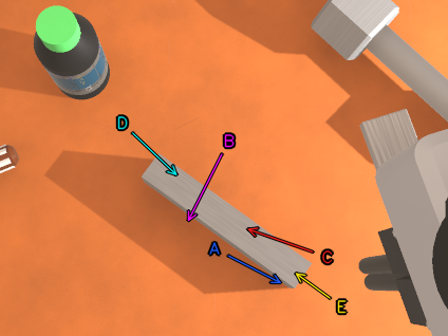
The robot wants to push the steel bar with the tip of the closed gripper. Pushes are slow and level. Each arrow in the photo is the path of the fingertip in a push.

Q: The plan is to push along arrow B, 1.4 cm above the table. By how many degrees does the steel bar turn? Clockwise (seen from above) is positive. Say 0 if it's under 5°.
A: -26
